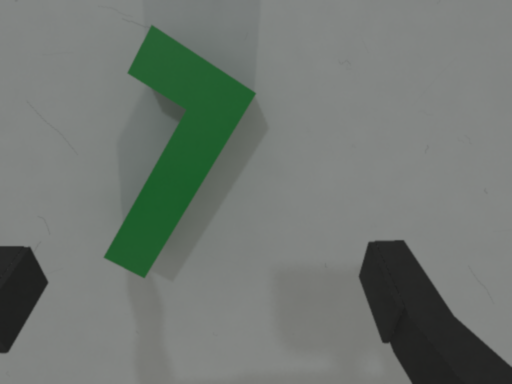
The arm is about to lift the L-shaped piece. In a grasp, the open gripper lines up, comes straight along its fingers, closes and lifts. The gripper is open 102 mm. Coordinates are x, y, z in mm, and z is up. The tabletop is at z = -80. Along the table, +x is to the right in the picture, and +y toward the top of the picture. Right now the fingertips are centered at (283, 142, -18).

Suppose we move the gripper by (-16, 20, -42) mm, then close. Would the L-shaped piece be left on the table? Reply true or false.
false

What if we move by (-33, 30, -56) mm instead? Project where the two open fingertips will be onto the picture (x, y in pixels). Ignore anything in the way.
(25, 146) and (255, 145)

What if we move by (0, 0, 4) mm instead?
(33, 270) and (367, 264)

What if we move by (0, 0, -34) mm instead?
(87, 225) and (335, 222)

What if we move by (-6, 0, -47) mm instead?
(87, 215) and (315, 212)
